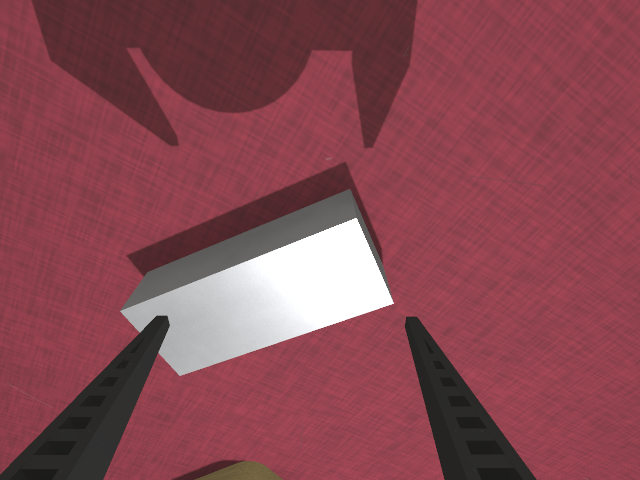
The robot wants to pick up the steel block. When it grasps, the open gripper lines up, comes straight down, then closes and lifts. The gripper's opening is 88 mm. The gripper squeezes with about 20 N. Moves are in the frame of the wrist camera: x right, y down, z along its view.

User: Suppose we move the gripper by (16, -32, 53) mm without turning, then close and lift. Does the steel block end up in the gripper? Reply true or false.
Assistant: false

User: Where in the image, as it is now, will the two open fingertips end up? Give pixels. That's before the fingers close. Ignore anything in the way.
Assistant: (241, 236) and (412, 237)

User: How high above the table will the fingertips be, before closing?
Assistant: 35 mm

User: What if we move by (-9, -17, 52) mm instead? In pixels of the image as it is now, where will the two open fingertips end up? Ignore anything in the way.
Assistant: (193, 264) and (365, 265)

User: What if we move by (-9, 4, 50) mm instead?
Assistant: (192, 307) and (365, 308)

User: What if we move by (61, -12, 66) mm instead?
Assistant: (329, 271) and (488, 272)

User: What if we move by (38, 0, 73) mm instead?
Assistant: (289, 292) and (442, 293)
